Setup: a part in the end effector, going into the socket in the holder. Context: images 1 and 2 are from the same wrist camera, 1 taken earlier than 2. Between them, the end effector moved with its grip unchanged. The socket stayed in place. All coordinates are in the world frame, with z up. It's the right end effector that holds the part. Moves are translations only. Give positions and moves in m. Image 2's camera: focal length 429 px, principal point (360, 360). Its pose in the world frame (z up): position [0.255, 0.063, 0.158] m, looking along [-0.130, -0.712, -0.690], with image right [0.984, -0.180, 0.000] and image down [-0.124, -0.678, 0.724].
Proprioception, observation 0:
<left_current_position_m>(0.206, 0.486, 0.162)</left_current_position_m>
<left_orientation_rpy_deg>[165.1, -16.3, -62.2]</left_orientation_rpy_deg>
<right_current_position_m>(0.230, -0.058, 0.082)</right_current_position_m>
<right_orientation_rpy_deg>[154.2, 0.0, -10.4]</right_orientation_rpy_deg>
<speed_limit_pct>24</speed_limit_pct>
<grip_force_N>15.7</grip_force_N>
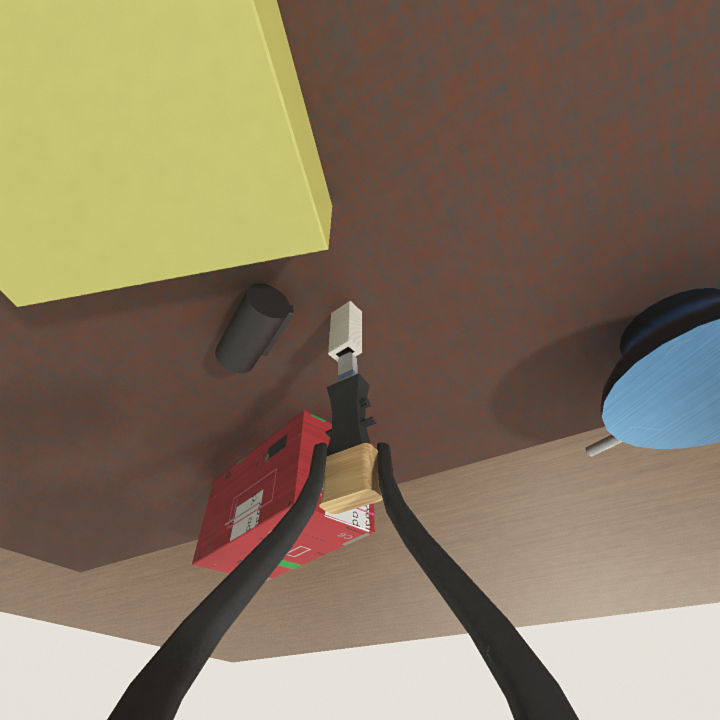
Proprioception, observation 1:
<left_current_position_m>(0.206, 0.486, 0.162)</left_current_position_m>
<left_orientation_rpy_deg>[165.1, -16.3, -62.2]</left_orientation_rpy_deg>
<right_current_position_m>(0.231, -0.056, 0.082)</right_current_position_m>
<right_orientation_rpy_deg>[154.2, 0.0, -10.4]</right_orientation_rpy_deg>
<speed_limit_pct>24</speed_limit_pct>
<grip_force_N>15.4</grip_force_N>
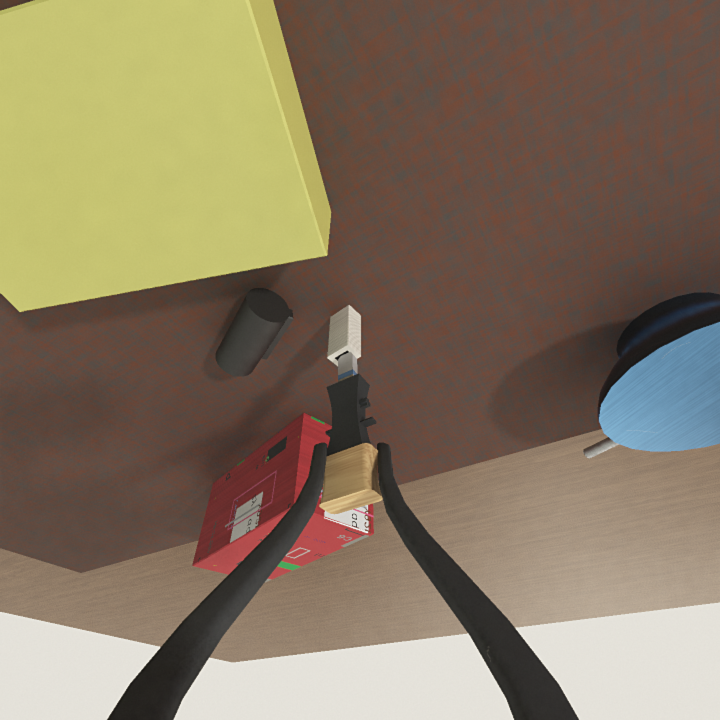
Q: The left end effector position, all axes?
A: (0.206, 0.486, 0.162)
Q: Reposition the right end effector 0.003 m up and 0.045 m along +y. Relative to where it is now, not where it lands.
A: (0.000, 0.045, 0.003)
